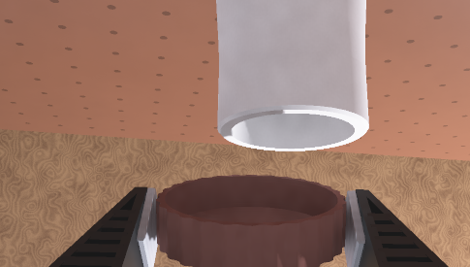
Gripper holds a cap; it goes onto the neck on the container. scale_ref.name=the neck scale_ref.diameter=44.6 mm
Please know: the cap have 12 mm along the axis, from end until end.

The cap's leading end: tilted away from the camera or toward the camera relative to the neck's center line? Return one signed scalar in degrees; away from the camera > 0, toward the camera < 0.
-25

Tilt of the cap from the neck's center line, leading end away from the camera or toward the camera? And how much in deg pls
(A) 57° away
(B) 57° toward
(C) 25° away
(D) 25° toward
D

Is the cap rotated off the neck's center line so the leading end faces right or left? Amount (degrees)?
Right, 1°

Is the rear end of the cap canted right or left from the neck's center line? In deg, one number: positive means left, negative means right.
1

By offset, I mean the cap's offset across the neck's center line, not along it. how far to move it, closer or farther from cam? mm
farther, 10.8 mm

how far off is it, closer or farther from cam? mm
closer, 10.8 mm

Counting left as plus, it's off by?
11.6 mm
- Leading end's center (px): (250, 195)
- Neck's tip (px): (292, 133)
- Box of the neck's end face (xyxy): [220, 109, 365, 151]
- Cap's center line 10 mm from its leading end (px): (250, 231)
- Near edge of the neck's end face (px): (295, 109)
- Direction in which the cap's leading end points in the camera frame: [0.01, -0.99, -0.14]
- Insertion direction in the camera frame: [0.02, -0.96, 0.28]
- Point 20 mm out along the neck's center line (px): (293, 200)
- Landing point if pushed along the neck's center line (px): (251, 122)
